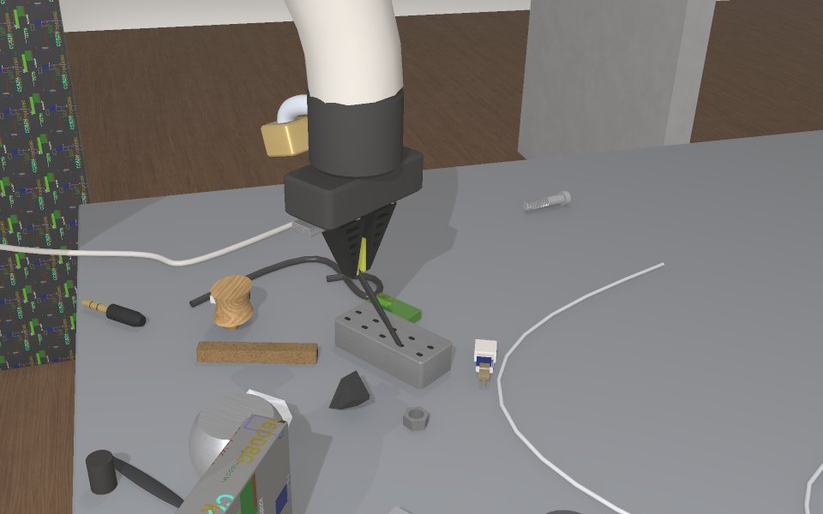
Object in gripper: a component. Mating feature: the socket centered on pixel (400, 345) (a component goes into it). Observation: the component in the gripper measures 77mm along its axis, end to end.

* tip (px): [400, 345]
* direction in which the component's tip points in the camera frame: [0.45, 0.83, 0.34]
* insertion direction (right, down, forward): [-0.03, 0.88, 0.47]
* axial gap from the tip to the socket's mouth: 4.9 mm
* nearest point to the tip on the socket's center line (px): [400, 339]
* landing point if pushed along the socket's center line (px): [400, 351]
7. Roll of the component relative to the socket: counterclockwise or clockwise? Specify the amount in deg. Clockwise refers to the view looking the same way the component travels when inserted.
Hard to tell from this view: probably between 61 degrees clockwise and 4 degrees clockwise. I'd look again from closer, or from another side.
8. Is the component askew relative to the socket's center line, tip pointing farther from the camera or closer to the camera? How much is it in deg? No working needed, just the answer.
closer, 6 degrees
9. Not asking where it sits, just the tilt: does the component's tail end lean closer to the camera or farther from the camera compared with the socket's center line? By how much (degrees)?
farther, 6 degrees
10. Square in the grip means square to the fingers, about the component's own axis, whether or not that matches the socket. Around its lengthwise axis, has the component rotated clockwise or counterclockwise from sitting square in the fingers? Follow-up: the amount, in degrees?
Hard to tell from this view: somewhere between 64 degrees clockwise and 7 degrees clockwise. I'd look again from closer, or from another side.
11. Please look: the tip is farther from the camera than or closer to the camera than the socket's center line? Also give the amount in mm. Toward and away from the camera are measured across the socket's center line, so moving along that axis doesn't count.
closer, 8.0 mm
